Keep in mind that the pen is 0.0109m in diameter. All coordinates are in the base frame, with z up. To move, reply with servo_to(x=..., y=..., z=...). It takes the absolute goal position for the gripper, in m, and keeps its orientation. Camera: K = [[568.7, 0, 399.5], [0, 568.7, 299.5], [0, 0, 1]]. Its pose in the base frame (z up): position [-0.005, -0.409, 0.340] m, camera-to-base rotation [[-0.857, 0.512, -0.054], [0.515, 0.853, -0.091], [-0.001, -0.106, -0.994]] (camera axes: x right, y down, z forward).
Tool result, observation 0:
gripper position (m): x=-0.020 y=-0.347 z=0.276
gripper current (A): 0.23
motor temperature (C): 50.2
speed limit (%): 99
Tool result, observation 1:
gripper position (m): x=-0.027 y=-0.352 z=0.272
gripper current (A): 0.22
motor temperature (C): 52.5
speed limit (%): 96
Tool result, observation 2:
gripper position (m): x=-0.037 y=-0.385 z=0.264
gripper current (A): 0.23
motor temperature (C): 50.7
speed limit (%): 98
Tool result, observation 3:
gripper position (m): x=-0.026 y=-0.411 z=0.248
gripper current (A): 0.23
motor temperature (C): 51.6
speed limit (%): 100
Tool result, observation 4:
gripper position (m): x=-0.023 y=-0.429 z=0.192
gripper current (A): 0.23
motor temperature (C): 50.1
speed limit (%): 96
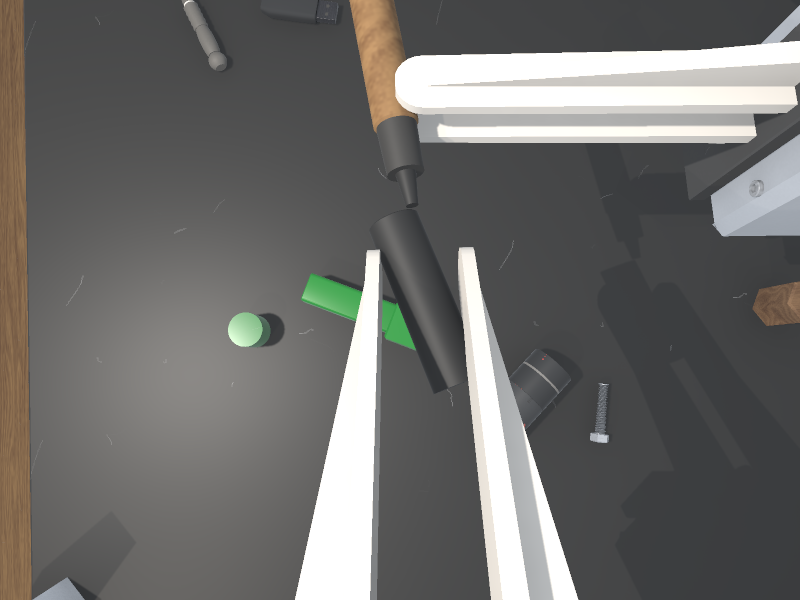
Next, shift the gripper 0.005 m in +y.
servo_to(x=-0.023, y=-0.424, z=0.192)

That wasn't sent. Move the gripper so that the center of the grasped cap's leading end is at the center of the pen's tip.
servo_to(x=-0.029, y=-0.429, z=0.197)

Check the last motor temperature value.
50.1 C
